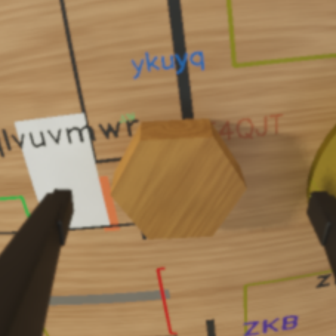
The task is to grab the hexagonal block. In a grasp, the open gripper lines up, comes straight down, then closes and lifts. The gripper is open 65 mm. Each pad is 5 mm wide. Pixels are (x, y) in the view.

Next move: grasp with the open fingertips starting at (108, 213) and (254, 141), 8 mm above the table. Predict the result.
It's held firmly, and lifts cleanly.
